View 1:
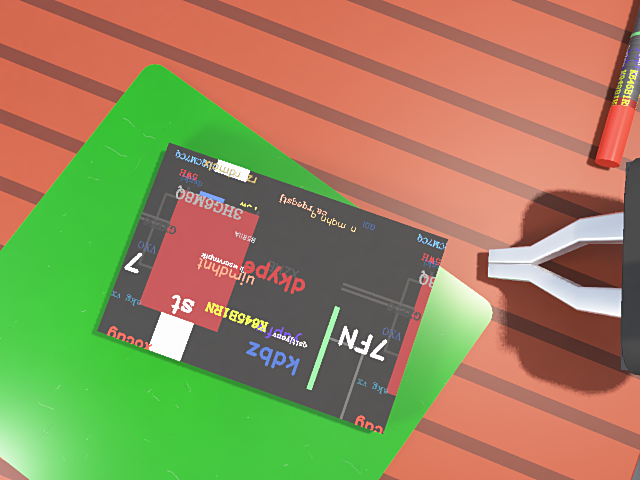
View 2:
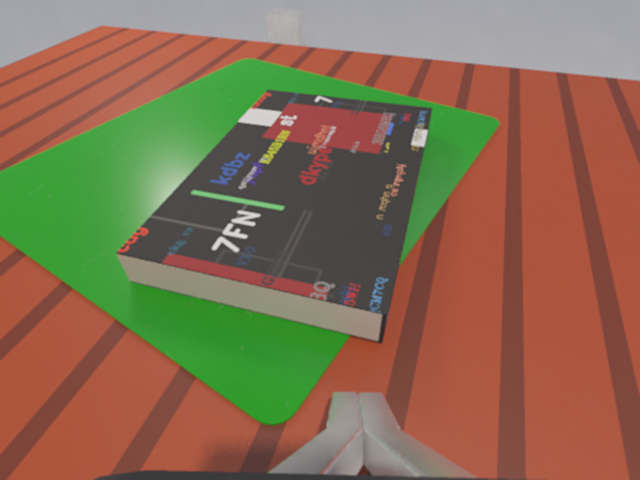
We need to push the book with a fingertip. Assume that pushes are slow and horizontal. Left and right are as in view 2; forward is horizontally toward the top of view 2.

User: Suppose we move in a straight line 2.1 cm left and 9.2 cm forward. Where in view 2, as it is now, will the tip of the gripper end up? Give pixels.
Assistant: (307, 242)

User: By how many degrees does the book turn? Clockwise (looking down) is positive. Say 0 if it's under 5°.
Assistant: 0

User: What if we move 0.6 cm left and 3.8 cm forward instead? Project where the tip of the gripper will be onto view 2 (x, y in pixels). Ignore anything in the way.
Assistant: (338, 325)

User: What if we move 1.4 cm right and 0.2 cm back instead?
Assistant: (395, 414)

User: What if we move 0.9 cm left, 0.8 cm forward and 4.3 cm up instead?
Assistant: (334, 325)

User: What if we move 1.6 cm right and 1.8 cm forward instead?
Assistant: (393, 364)
